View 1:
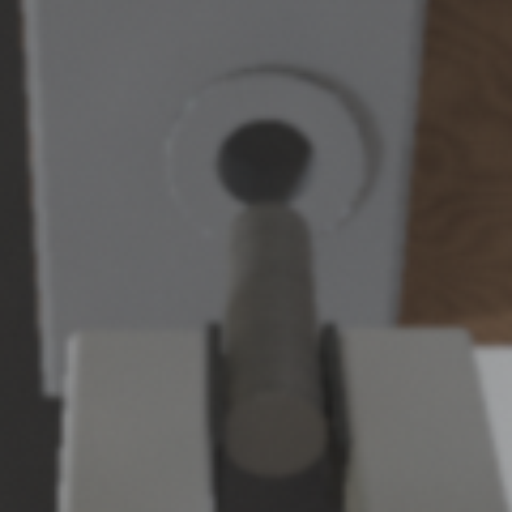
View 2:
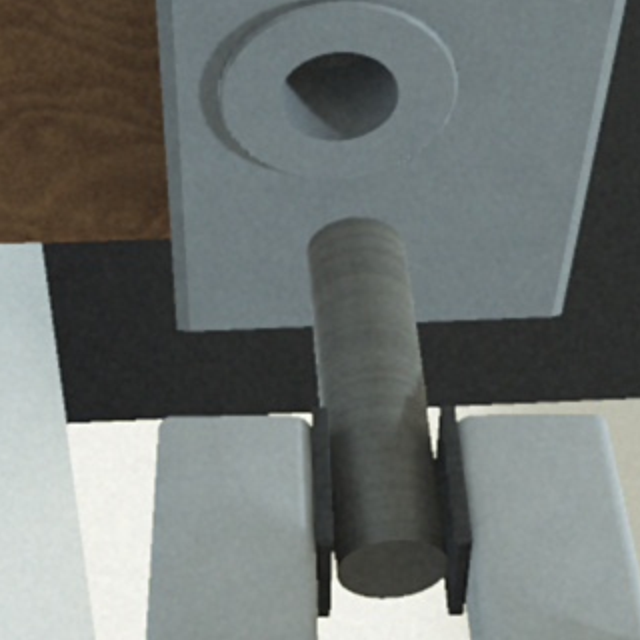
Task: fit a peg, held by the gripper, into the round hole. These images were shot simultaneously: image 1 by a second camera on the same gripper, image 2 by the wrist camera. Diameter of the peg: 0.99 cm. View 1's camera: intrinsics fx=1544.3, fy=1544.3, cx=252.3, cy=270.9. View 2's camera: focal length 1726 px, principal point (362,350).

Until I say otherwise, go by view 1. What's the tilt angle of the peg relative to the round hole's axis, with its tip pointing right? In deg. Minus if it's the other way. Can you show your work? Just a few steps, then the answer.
Tip at (269,239)
30 mm back along its center line: (273,391)
If it were straight, that would be at (273,392)
The difference has a component of 0.5 px left
At about 10.13 px/mm, that's 0.5 / 10.13 = 0.0 mm
Its tail end leans asin(0.0 / 30) = 0° that way
Final answer: 0
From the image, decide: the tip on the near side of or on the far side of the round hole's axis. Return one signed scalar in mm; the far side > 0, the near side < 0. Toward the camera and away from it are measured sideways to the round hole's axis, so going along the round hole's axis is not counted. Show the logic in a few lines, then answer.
View 1: tip at (269,239), round hole at (266,164)
View 2: tip at (355,250), round hole at (338,97)
Let g be the gap along the axis, d the offset away from view 1's camera, and s the offset to the right in view 1
s ≈ 0.0 mm
In view 1 it looks 8.7 mm out along the axis: 0.46 g + 0.89 d = 8.7
In view 2 it looks 15.2 mm out along the axis: 0.69 g - 0.73 d - 0.04 s = 15.2
Solving: g = 20.9 mm, d = -1.0 mm
Final answer: -1.0
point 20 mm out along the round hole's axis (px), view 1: (268,243)
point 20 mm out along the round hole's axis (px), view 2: (354,235)
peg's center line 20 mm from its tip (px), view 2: (374,411)
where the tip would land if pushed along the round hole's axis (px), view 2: (339,105)
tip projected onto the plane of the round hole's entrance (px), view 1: (266,156)
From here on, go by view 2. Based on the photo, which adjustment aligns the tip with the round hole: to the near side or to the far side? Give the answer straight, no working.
near side
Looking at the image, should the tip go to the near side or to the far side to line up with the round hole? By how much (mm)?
1.1 mm to the near side
